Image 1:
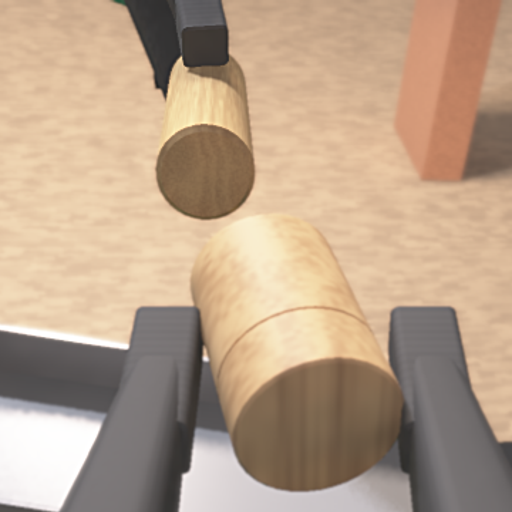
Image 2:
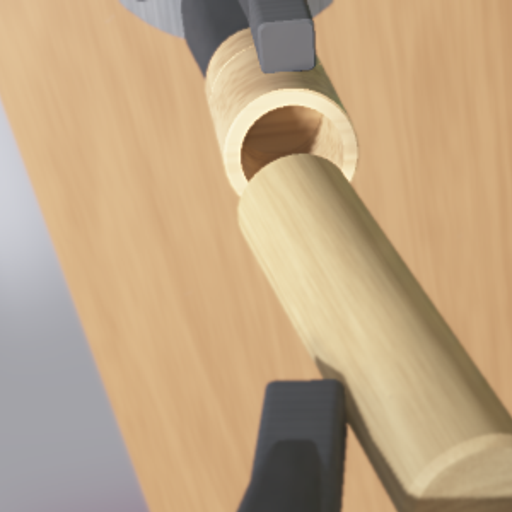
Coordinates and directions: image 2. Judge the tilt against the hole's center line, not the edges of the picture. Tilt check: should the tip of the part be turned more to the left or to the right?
right

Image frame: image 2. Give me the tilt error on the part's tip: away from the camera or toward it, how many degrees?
Toward the camera, 11°

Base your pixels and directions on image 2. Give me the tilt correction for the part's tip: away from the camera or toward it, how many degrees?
Away from the camera, 11°

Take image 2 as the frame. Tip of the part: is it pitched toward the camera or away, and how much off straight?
Toward, 11°

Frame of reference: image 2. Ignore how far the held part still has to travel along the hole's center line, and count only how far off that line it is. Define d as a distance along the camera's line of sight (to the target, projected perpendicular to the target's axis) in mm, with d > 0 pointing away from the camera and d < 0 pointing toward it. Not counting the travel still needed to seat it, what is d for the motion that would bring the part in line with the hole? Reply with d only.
4.8

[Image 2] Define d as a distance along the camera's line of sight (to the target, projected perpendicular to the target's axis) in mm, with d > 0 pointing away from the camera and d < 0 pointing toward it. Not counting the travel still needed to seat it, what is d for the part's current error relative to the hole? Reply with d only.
-4.8

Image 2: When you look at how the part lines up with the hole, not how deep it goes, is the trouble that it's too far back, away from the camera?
No

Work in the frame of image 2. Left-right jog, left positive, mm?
-2.5 mm

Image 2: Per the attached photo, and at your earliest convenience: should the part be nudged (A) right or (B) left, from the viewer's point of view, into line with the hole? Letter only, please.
A

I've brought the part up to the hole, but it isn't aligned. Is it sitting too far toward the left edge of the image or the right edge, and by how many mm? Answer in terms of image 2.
The left edge, 2.5 mm
